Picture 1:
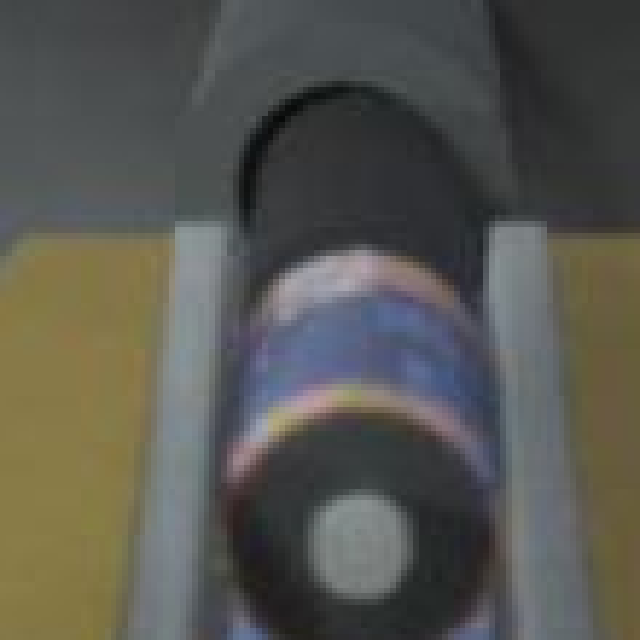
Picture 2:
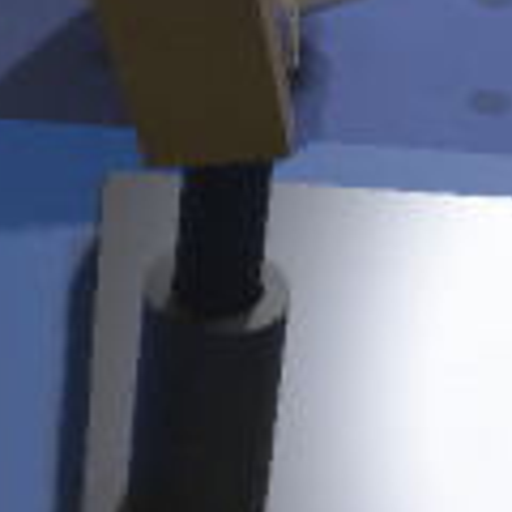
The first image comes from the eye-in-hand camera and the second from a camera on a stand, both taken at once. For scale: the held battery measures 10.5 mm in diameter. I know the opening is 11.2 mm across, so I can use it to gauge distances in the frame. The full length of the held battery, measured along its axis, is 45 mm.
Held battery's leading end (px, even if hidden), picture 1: (360, 193)
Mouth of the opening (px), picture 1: (344, 189)
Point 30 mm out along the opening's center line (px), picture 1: (329, 389)
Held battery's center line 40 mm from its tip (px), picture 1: (360, 494)
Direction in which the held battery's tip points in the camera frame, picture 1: [0.00, -0.10, 1.00]
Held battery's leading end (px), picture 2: (216, 290)
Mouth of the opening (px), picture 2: (217, 287)
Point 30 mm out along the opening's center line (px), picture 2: (237, 81)
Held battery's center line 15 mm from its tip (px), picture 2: (225, 190)
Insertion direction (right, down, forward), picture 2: [-0.06, 0.84, 0.54]
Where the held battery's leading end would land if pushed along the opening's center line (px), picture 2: (216, 291)
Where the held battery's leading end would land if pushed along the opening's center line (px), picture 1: (360, 191)

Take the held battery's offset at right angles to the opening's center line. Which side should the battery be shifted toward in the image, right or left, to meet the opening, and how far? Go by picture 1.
Left, 0.9 mm

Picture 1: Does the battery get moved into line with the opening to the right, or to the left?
left

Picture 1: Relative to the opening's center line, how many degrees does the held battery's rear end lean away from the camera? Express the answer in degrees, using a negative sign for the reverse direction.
0.3

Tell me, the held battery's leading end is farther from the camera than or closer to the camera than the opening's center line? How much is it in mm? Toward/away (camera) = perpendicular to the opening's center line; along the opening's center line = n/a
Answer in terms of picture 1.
Farther, 0.1 mm
